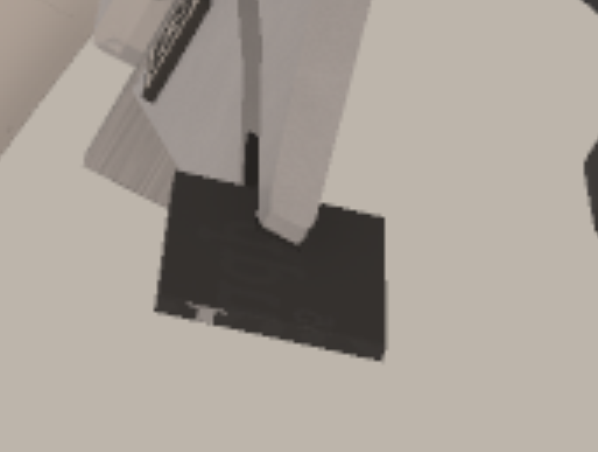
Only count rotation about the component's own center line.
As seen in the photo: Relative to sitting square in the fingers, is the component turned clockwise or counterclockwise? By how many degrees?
Counterclockwise, 16 deg
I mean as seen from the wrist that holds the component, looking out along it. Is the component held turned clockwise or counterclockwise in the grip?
Clockwise
